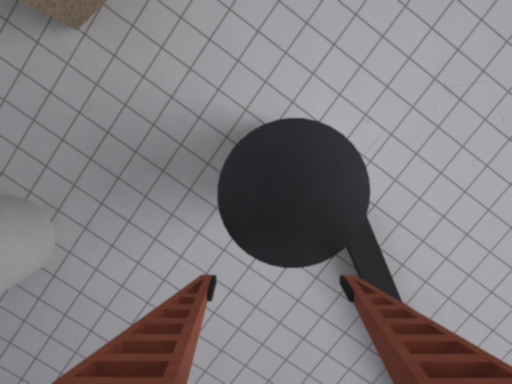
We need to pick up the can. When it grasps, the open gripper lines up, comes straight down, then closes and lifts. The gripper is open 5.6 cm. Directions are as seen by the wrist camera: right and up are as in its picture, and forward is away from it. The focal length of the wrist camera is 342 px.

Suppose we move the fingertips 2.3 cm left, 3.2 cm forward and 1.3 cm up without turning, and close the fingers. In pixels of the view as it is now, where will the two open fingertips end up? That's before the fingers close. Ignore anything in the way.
[182, 240] and [283, 240]

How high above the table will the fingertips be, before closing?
8.6 cm

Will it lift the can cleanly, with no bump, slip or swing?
No

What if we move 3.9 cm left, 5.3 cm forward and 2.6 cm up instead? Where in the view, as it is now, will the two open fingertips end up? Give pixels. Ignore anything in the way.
[163, 215] and [254, 215]

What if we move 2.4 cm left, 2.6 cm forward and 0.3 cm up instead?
[176, 260] and [281, 260]

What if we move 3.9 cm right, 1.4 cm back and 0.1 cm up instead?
[305, 285] and [440, 286]

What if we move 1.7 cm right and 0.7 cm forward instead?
[254, 275] and [372, 275]
